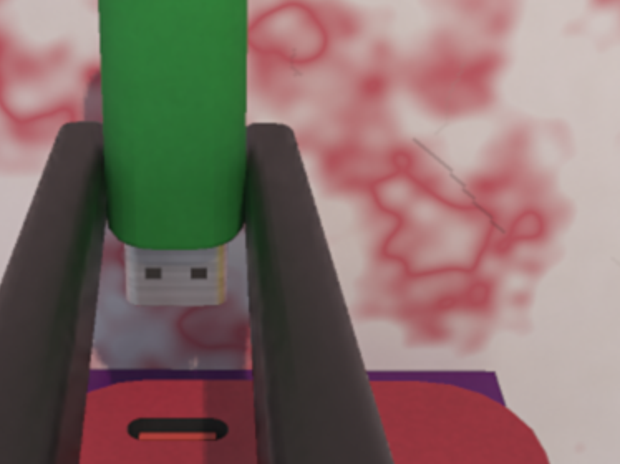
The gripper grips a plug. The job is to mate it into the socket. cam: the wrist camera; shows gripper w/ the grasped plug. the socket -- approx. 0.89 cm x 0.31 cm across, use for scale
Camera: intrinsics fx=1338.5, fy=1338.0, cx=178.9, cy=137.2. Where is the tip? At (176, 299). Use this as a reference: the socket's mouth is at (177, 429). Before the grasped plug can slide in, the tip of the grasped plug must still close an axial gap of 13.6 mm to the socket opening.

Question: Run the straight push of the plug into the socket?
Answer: Yes. It's lined up and straight, so slide it straight in.

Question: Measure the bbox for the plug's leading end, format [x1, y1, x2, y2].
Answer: [127, 290, 226, 307]

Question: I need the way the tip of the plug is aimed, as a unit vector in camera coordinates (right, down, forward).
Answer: [0.01, 0.89, 0.46]

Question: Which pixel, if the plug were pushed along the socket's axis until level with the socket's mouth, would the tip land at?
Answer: (177, 429)
